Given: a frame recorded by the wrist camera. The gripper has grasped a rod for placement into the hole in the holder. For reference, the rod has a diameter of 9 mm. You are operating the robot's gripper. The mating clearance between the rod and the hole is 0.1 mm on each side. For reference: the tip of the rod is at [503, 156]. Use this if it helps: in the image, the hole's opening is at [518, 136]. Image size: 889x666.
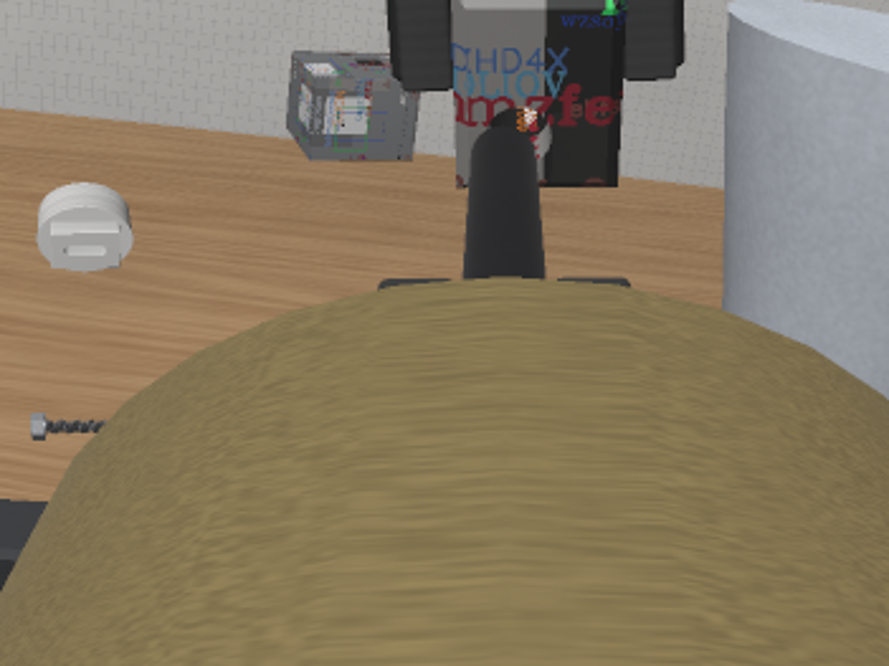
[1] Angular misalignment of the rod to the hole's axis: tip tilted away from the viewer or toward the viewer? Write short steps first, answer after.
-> If it were straight, the rod would be seen about 29° from end-on
It's seen about 21° from end-on
Its tail end leans 29 - 21 = 8° toward the viewer, so its tip points away from the viewer
Answer: away
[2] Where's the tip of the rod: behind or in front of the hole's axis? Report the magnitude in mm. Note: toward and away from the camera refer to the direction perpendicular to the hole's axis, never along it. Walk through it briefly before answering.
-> Tip at [503, 156], hole at [518, 136]
Gap along the axis ≈ 2.8 mm
Pushed straight in, it lands at [503, 147]
Its miss has a component of 10.1 px away from the viewer
Scale that way ≈ 6.39 px/mm
Offset = 10.1 / 6.39 = 1.6 mm
Answer: behind, 1.6 mm
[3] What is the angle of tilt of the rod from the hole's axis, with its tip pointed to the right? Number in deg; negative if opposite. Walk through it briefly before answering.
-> Tip at [503, 156]
30 mm back along its center line: [504, 251]
If it were straight, that would be at [504, 283]
The difference has a component of 0.6 px to the right
At about 8.84 px/mm, that's 0.6 / 8.84 = 0.1 mm
Its tail end leans asin(0.1 / 30) = 0° that way
Answer: 0
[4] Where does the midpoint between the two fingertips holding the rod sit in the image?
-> [504, 322]
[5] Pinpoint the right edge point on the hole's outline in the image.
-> [551, 136]
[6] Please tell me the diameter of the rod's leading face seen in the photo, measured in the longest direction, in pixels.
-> 65 px
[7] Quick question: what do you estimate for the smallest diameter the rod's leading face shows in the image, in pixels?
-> 61 px
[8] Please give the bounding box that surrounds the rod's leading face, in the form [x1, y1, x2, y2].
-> [470, 126, 535, 186]
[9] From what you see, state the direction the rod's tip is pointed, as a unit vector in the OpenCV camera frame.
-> [-0.01, -0.40, 0.92]
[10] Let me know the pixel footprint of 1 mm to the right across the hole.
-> 7.2
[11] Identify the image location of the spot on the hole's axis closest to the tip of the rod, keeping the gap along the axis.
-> [518, 146]
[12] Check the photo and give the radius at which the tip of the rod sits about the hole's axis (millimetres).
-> 2.6 mm
